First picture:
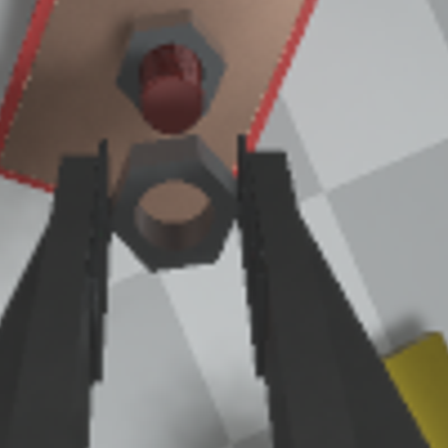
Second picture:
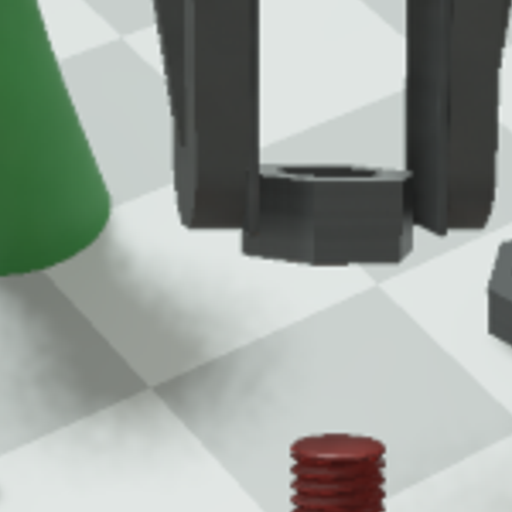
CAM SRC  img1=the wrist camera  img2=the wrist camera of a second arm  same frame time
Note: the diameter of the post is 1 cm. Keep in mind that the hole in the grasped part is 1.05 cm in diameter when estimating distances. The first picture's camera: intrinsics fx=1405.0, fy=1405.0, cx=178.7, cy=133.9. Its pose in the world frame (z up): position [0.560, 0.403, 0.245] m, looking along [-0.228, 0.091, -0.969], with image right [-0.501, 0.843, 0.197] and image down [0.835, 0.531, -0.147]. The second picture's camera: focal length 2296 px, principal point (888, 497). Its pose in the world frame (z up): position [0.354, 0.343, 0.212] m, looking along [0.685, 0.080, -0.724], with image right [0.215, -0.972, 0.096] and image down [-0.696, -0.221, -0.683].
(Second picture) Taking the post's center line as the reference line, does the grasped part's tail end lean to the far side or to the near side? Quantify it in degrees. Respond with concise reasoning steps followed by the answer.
If it were straight, the grasped part would be seen about 81° from end-on
It's seen about 82° from end-on
Its tail end leans 82 - 81 = 1° to the far side, so its leading end points to the near side
Answer: 1° to the far side
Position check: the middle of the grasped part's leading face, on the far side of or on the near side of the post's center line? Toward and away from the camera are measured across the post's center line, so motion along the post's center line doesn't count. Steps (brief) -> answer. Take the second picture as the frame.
The second picture: leading end at (329, 254), post at (338, 444)
The first picture: leading end at (173, 189), post at (171, 106)
Let g be the gap along the axis, d the offset away from the second picture's camera, and s the offset to the right in the second picture
s ≈ -1.1 mm
In the second picture it looks 19.6 mm out along the axis: 0.97 g + 0.24 d = 19.6
In the first picture it looks 11.7 mm out along the axis: 0.35 g + 0.91 d - 0.21 s = 11.7
Solving: g = 18.9 mm, d = 5.3 mm
Answer: far side
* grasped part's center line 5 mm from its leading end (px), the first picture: (174, 205)
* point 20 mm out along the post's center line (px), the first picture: (173, 157)
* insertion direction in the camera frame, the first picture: [-0.01, -0.37, 0.93]
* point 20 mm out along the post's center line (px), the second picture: (340, 252)
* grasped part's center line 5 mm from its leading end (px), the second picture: (329, 206)
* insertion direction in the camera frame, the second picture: [-0.07, 0.96, 0.25]
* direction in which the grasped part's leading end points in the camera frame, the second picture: [-0.06, 0.97, 0.23]
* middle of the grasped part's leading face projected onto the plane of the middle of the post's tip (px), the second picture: (327, 432)
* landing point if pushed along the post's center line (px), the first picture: (172, 139)
